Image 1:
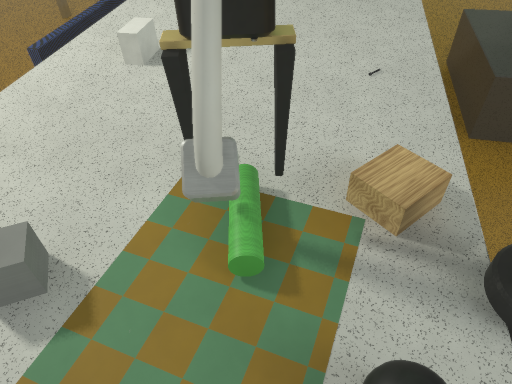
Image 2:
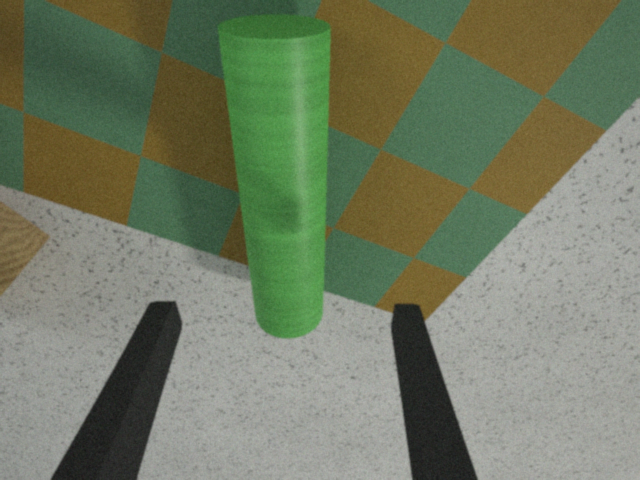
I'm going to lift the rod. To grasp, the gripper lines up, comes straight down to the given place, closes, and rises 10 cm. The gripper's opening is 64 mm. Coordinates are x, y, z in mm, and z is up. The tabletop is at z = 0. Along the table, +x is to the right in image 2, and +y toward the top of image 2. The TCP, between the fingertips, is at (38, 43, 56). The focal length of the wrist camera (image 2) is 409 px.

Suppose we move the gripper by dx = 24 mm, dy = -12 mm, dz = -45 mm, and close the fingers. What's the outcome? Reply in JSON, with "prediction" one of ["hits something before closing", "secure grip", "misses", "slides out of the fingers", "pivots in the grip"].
{"prediction": "hits something before closing"}
